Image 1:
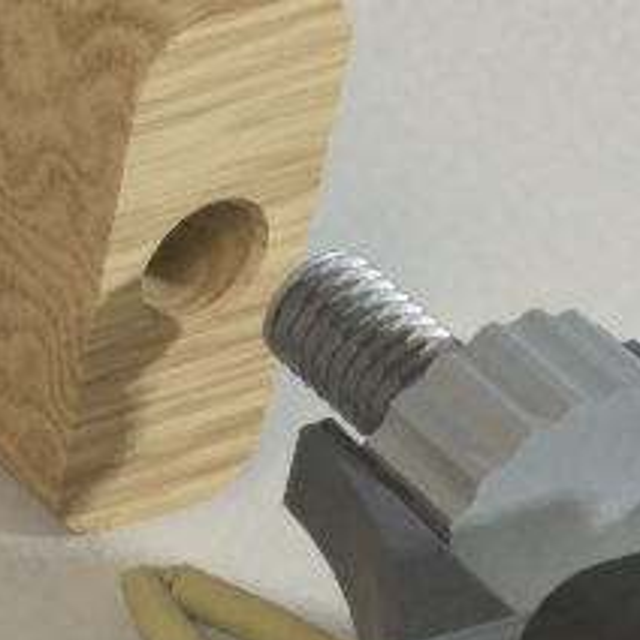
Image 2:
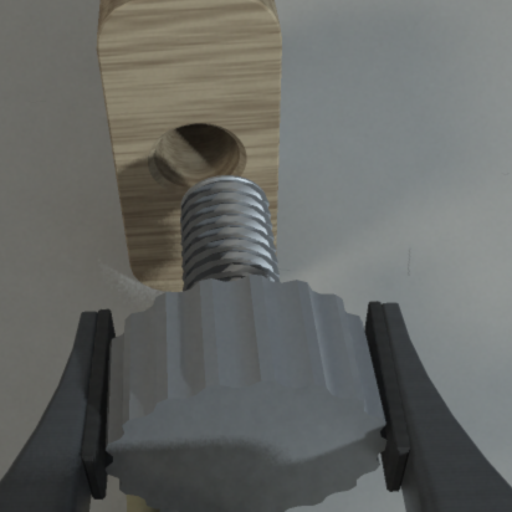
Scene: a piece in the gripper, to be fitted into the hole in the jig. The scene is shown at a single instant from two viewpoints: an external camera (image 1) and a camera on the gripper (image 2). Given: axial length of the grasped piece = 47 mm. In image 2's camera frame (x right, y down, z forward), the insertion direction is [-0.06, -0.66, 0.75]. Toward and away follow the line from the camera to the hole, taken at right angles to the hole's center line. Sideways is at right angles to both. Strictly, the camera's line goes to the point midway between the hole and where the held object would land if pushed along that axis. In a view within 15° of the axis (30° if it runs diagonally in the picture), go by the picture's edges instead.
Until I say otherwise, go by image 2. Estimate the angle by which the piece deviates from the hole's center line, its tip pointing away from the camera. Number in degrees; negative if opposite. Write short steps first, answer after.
Tip at (223, 204)
30 mm back along its center line: (237, 349)
If it were straight, that would be at (237, 347)
The difference has a component of 3.0 px farther from the camera
At about 3.91 px/mm, that's 3.0 / 3.91 = 0.8 mm
Its tail end leans asin(0.8 / 30) = 2° that way, so its tip points closer to the camera
Answer: -2
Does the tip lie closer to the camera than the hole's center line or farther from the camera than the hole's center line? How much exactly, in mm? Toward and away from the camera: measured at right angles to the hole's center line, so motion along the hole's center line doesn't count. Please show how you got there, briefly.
Image 2: tip at (223, 204), hole at (197, 161)
Image 1: tip at (313, 301), hole at (204, 265)
Let g be the gap along the axis, d the offset away from image 2's camera, and s the offset to the right in image 2
s ≈ 4.3 mm
In image 2 it looks 7.9 mm out along the axis: 0.67 g + 0.74 d - 0.01 s = 7.9
In image 1 it looks -5.2 mm across the axis (down is positive): 0.71 d - 0.7 s = -5.2
Solving: g = 15.3 mm, d = -3.1 mm
Answer: 3.1 mm closer
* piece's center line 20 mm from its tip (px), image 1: (417, 393)
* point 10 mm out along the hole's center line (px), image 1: (253, 308)
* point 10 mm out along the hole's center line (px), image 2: (199, 197)
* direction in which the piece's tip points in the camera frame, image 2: [-0.06, -0.68, 0.73]
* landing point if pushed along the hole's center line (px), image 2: (218, 147)
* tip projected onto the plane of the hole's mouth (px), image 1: (236, 236)
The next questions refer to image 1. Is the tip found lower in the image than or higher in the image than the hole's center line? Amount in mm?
5.2 mm higher
